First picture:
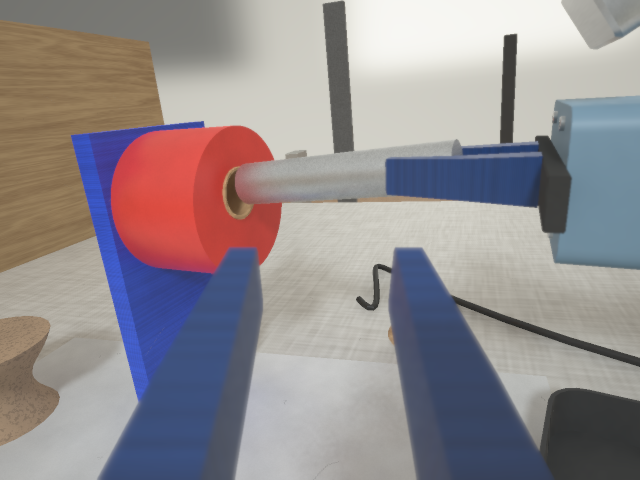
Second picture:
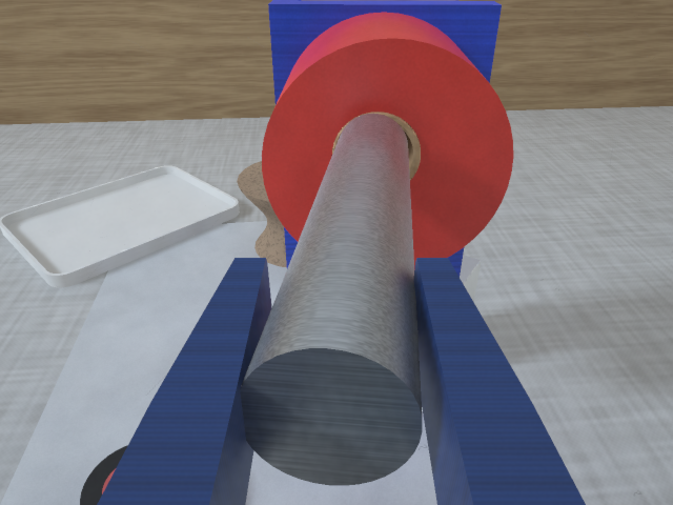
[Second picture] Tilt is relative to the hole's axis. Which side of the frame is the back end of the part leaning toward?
Left

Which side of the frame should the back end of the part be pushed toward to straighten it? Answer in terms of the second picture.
Right

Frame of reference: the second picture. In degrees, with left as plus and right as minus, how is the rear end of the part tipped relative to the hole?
+4°

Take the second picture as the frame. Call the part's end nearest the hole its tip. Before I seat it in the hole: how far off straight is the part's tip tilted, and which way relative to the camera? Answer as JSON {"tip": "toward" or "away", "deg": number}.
{"tip": "away", "deg": 5}

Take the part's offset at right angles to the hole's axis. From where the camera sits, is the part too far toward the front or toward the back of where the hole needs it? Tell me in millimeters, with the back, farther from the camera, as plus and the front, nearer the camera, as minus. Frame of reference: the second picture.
-5.6 mm

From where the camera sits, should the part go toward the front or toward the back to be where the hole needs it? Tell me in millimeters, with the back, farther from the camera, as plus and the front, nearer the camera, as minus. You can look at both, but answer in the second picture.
+5.6 mm

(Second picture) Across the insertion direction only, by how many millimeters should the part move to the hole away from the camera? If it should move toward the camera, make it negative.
+5.6 mm

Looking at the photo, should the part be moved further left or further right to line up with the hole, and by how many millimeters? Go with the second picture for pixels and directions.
Further right, 0.9 mm

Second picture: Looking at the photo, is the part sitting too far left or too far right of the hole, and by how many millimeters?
Too far left, 0.9 mm

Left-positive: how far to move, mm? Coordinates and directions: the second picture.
-0.9 mm
